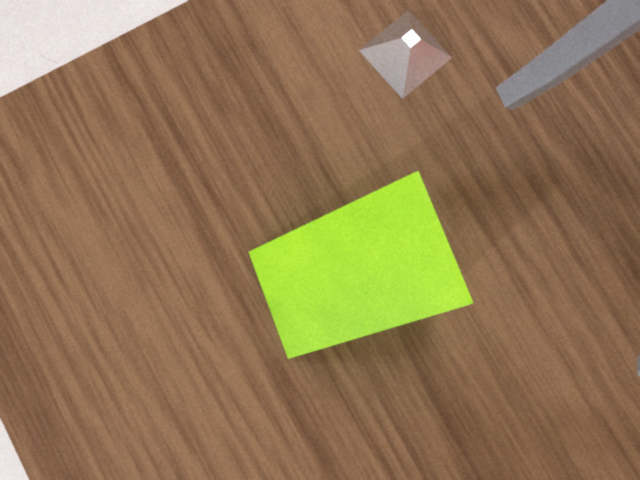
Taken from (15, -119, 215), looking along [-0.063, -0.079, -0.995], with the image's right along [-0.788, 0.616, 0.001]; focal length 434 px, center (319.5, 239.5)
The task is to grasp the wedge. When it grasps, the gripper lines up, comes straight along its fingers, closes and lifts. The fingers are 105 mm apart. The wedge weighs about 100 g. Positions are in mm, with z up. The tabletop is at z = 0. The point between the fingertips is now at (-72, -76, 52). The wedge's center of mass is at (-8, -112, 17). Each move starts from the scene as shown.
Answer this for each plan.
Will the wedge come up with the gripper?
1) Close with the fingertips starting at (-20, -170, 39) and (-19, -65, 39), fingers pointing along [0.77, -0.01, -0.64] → Yes.
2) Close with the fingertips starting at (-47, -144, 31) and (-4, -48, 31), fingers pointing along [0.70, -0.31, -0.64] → Yes.
